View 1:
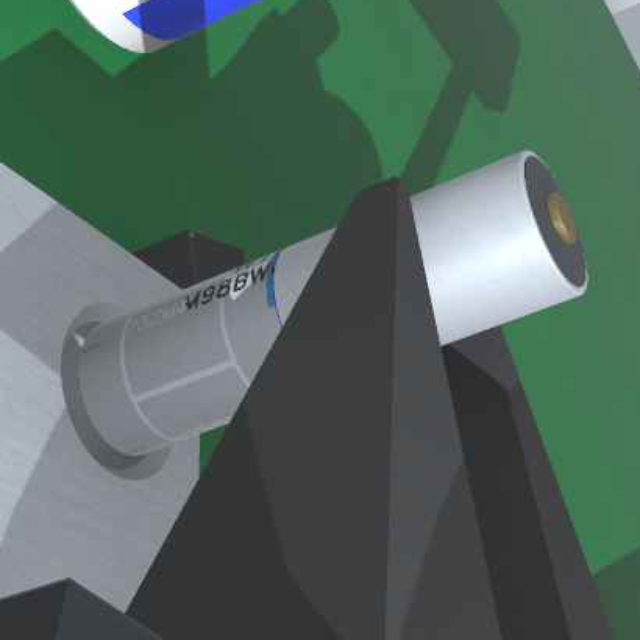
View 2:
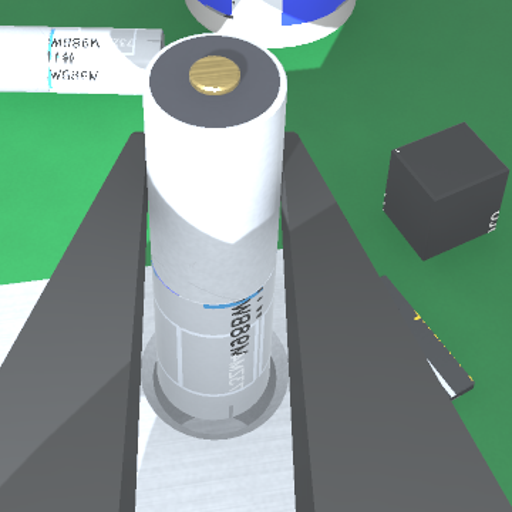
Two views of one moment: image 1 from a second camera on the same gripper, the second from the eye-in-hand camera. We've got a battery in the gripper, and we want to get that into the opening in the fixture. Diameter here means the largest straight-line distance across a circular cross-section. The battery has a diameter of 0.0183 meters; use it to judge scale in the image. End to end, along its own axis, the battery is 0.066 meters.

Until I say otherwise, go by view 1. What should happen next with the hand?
It's lined up and straight, so guide it straight in.
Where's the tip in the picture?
[122, 388]
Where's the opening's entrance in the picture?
[122, 389]
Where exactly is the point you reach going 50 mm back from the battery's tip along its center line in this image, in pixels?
[446, 262]
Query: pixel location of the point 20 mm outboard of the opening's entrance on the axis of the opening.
[244, 341]
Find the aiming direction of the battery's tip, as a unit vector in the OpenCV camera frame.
[-0.87, 0.39, 0.29]
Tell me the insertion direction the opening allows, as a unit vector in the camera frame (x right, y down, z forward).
[-0.87, 0.40, 0.29]
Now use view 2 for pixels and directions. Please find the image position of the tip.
[213, 368]
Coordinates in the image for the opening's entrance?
[214, 368]
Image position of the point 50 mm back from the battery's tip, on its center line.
[214, 160]
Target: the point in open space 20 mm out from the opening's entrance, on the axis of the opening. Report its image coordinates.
[215, 294]
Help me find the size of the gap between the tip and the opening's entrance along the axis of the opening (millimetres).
0.2 mm
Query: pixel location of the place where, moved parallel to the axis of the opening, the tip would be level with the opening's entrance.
[213, 368]
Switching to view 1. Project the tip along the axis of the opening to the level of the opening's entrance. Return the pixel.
[121, 388]
